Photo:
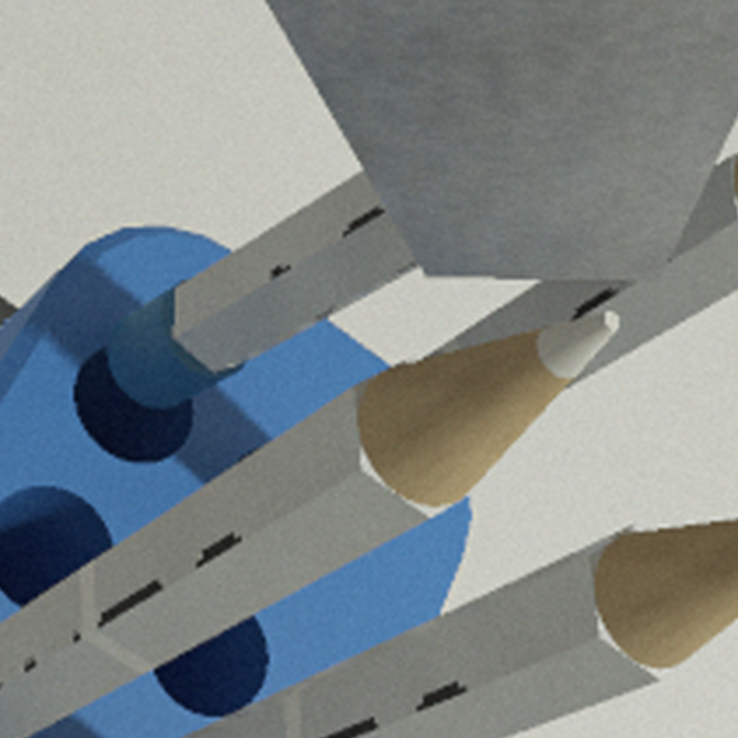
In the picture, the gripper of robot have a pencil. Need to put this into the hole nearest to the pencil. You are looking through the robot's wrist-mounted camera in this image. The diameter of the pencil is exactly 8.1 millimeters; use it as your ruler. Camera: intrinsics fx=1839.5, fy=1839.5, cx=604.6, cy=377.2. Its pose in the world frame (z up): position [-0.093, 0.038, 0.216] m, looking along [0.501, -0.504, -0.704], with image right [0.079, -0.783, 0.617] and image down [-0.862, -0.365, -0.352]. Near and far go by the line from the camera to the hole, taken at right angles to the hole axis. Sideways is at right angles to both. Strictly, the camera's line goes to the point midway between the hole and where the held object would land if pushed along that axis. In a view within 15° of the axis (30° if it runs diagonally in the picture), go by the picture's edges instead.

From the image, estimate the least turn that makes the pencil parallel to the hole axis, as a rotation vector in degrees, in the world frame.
[-4, 3, 0]

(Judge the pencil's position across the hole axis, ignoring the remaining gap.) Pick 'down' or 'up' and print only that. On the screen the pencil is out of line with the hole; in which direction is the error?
up

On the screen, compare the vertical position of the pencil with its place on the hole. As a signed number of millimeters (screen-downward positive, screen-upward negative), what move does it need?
+1.8 mm

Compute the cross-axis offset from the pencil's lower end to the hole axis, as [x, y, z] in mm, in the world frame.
[-3.6, 0.1, 0.0]

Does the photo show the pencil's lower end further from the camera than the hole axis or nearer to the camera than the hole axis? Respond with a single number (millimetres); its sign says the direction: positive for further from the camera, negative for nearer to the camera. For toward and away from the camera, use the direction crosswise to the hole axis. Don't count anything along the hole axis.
3.1

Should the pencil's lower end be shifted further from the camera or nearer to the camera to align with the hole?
Nearer

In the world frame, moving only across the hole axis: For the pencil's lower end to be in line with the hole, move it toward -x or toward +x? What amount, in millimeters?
-x, 3.6 mm

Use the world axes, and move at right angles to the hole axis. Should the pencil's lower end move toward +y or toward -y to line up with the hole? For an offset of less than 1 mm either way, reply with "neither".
neither
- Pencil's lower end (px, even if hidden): (147, 363)
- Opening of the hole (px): (134, 403)
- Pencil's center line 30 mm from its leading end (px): (365, 234)
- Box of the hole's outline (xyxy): [74, 343, 193, 464]
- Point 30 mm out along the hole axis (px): (330, 250)
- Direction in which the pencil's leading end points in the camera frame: [-0.67, 0.29, 0.69]
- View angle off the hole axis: 33°
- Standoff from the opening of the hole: 0.4 mm
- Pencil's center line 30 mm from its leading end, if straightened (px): (342, 205)
